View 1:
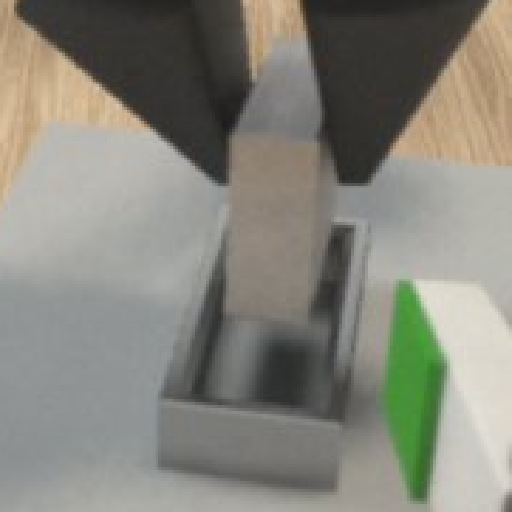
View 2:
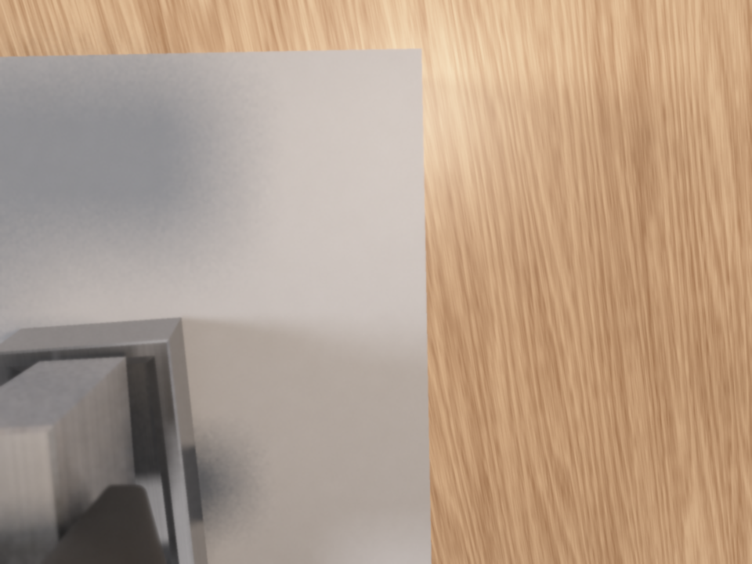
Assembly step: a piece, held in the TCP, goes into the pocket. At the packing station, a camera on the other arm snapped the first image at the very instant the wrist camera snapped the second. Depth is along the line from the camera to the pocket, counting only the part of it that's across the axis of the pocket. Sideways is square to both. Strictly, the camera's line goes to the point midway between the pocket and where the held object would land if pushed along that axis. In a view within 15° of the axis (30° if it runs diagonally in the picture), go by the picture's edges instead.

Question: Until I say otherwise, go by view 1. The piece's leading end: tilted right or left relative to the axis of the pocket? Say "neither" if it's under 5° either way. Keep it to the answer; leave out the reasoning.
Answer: neither
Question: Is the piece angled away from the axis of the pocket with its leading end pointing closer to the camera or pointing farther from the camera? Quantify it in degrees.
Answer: 5° closer
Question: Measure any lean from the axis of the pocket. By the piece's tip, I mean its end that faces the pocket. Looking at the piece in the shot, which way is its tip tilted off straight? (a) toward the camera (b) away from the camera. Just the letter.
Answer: a
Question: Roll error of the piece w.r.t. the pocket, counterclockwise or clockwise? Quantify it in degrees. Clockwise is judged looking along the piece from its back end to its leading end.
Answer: 1° clockwise
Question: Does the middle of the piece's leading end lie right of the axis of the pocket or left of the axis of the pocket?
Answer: right
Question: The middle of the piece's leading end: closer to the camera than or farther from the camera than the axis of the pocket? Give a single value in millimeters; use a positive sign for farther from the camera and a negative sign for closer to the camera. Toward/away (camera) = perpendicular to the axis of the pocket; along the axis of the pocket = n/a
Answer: 7
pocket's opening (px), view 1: (273, 302)
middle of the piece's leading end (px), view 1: (284, 258)
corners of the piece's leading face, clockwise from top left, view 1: (268, 201), (333, 208), (304, 325), (228, 316)
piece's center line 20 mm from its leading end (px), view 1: (290, 165)
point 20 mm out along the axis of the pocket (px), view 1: (277, 214)
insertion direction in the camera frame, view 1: [0.00, 0.85, 0.52]
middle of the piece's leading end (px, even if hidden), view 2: (94, 479)
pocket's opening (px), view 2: (101, 500)
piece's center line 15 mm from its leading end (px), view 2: (66, 519)
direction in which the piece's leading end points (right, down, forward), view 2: [-0.13, -0.13, 0.98]
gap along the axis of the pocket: 5 mm
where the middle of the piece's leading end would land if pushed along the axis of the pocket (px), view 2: (101, 466)
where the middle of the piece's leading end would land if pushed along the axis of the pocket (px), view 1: (283, 280)
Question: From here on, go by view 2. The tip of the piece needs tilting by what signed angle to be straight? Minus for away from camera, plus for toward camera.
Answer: +4°
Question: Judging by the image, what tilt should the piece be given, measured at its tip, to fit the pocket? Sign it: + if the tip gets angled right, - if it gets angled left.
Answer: -3°
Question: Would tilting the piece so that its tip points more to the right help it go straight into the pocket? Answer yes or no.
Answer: no
